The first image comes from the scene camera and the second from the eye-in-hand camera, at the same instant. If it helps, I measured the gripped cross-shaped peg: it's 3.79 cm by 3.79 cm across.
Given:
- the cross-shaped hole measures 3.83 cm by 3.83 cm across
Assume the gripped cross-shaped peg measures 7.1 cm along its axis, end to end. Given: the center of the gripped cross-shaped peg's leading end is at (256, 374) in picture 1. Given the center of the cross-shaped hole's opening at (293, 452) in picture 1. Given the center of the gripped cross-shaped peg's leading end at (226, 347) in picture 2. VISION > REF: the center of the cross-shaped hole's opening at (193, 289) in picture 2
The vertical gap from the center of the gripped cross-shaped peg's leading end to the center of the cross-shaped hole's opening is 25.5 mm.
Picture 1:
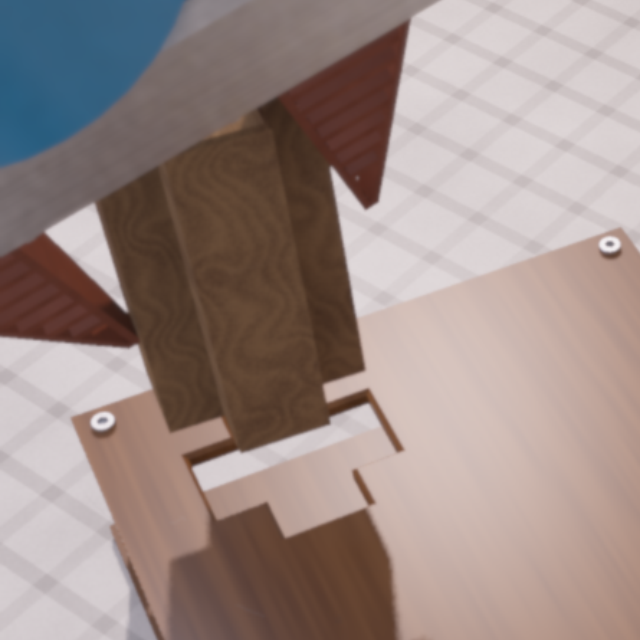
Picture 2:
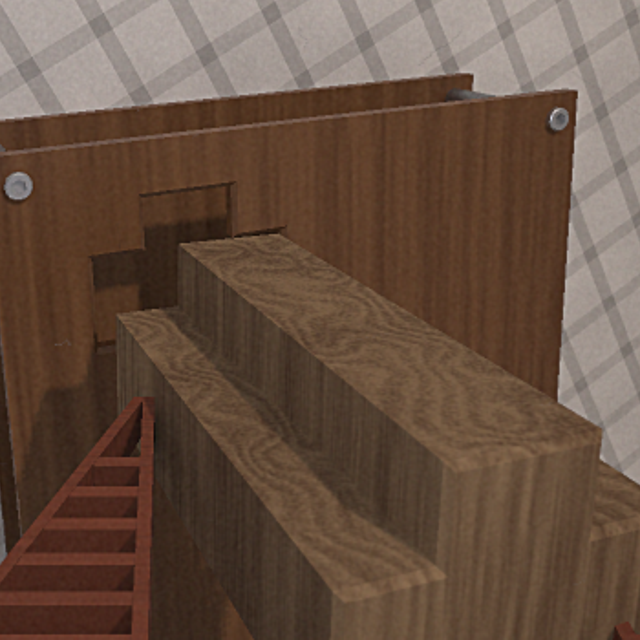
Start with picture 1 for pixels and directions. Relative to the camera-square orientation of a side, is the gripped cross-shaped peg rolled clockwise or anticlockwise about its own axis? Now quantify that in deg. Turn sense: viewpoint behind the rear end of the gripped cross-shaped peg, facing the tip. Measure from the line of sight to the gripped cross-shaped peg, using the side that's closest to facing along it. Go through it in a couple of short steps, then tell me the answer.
Across its tip, its midline runs from (162, 403) to (348, 345)
Square to the camera, that would run from (160, 395) to (351, 353)
So it's rolled about 7° anticlockwise
Answer: anticlockwise, 7°

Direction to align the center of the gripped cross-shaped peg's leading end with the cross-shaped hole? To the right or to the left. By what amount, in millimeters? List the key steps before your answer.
Tip at (256, 374), cross-shaped hole at (293, 452)
Gap along the axis ≈ 25.5 mm
Pushed straight in, it lands at (277, 462)
Its miss has a component of 17.3 px to the left
Scale that way ≈ 5.09 px/mm
Offset = 17.3 / 5.09 = 3.4 mm
Answer: right, 3.4 mm

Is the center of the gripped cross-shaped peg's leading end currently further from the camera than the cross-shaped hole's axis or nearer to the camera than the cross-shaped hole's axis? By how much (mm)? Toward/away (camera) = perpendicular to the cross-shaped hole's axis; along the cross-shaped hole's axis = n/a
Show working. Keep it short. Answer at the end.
Picture 1: tip at (256, 374), cross-shaped hole at (293, 452)
Picture 2: tip at (226, 347), cross-shaped hole at (193, 289)
Let g be the gap along the axis, d the offset away from picture 1's camera, and s the offset to the right in picture 1
s ≈ -3.4 mm
In picture 1 it looks 16.0 mm out along the axis: 0.67 g + 0.74 d = 16.0
In picture 2 it looks 10.4 mm out along the axis: 0.47 g - 0.55 d + 0.7 s = 10.4
Solving: g = 25.5 mm, d = -1.5 mm
Answer: nearer, 1.5 mm

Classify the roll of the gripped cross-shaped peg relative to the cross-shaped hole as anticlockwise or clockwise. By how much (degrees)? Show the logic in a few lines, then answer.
Across its tip, its midline runs from (162, 403) to (348, 345)
Matched to the cross-shaped hole, that would run from (164, 406) to (346, 343)
So it's rolled about 3° clockwise
Answer: clockwise, 3°
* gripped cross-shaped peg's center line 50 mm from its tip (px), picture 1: (208, 170)
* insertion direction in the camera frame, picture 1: [-0.01, 0.65, 0.76]
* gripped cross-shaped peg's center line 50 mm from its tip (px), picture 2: (391, 511)
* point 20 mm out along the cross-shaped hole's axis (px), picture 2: (233, 326)
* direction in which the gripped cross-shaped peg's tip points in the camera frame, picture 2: [-0.32, -0.23, 0.92]
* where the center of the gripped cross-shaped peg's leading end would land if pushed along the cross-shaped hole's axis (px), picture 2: (175, 297)

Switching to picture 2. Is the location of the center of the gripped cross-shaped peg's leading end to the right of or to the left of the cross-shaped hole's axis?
left

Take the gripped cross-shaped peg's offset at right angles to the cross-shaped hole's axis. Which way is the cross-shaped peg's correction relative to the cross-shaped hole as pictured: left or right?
Right
